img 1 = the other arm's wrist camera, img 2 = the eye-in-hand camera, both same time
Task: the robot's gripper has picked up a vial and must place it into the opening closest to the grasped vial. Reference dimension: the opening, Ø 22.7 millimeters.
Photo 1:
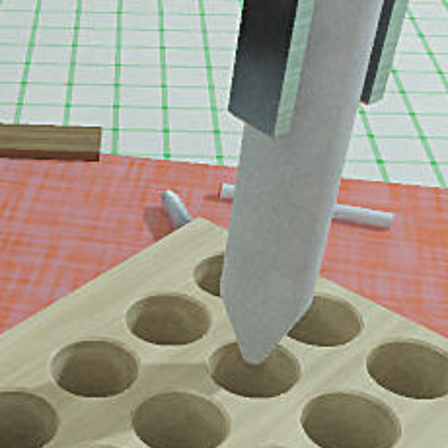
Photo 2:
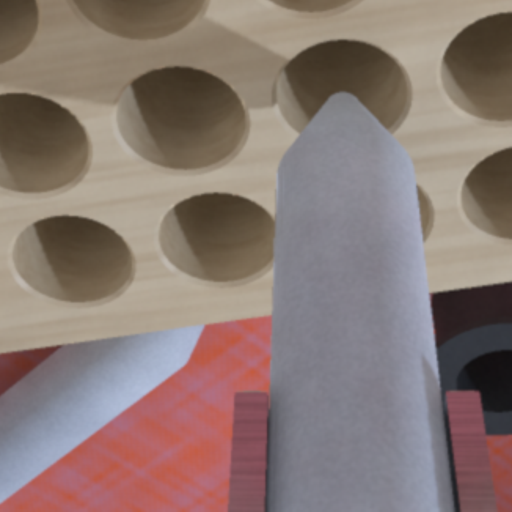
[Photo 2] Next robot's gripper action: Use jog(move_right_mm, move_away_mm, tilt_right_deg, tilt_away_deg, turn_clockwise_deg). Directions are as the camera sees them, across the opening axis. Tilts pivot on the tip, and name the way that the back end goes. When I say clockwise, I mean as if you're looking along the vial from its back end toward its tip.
jog(0.0, 0.4, 0, 0, 0)
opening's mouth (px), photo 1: (252, 366)
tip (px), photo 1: (253, 357)
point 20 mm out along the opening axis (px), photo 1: (265, 302)
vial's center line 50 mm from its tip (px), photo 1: (288, 175)
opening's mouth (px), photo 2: (342, 97)
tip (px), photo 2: (342, 105)
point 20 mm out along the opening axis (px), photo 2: (345, 172)
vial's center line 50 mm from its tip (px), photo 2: (351, 326)
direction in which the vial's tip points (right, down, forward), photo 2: [-0.01, -0.55, 0.84]
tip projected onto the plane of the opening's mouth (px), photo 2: (342, 95)
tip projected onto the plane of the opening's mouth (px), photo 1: (251, 365)
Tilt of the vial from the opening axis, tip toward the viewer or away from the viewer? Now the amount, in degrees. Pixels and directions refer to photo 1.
0°
